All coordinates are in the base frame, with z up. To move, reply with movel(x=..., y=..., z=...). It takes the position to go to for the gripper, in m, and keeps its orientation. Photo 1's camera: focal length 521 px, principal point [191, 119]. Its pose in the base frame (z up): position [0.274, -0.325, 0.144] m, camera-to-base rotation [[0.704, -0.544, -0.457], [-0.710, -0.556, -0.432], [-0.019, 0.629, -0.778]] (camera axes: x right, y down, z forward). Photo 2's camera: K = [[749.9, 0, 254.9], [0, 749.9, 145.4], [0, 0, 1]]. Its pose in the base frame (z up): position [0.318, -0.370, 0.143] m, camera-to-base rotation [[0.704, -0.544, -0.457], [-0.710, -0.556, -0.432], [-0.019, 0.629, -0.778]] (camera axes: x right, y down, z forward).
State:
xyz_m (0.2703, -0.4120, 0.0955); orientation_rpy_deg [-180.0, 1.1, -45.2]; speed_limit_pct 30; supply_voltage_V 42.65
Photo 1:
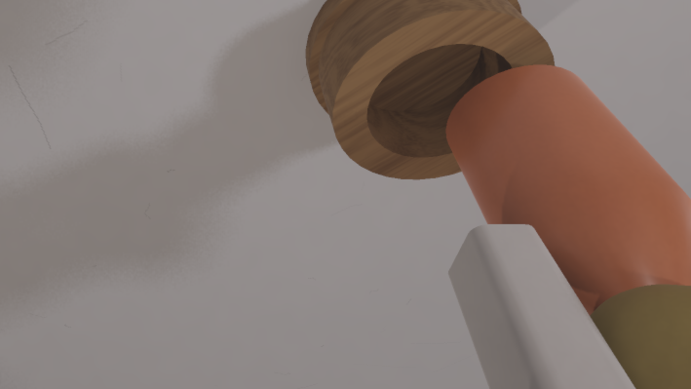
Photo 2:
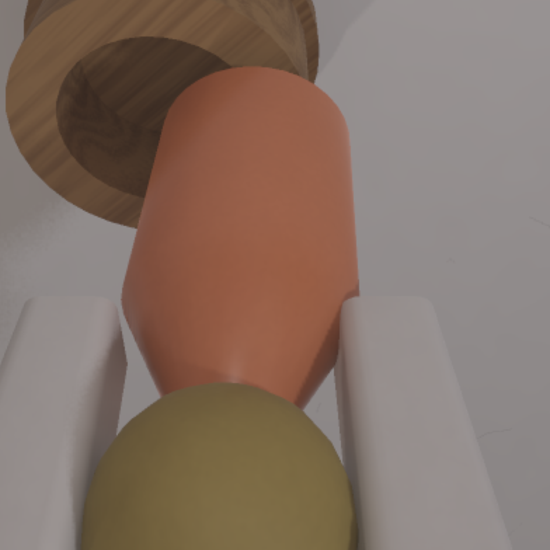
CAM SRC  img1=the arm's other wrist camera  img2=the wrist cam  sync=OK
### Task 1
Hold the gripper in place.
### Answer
movel(x=0.2703, y=-0.4120, z=0.0955)
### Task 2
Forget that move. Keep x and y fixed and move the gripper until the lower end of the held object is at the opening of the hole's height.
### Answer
movel(x=0.2703, y=-0.4120, z=0.0924)
